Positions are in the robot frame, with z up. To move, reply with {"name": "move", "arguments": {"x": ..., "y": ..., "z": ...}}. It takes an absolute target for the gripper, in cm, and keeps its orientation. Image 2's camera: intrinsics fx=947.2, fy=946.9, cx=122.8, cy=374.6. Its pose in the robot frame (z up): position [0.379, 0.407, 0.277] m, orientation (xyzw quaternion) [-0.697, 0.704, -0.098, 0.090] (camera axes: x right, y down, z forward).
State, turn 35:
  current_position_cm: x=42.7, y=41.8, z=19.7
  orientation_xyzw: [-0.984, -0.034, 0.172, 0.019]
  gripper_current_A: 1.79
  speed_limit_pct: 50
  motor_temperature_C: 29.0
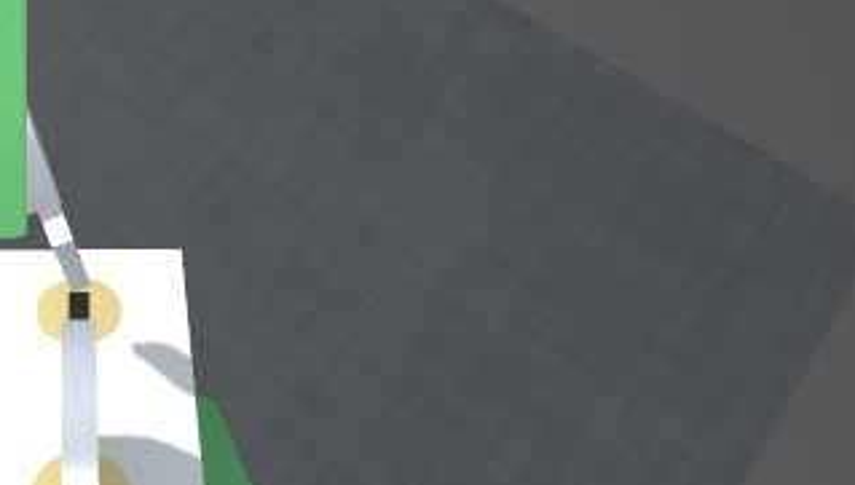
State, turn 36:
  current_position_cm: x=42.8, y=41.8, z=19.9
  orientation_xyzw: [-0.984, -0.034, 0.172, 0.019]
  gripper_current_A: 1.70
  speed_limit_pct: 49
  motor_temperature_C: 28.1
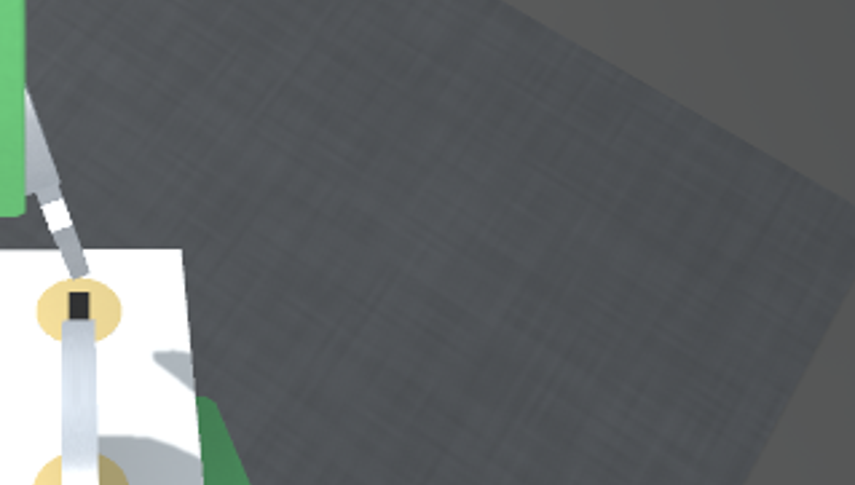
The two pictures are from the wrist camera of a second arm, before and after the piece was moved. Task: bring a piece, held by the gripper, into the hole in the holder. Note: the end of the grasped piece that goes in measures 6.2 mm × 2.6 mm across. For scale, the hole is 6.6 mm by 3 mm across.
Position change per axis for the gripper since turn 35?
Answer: x=0.1, y=0.0, z=0.2

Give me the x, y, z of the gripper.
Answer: x=42.8, y=41.8, z=19.9
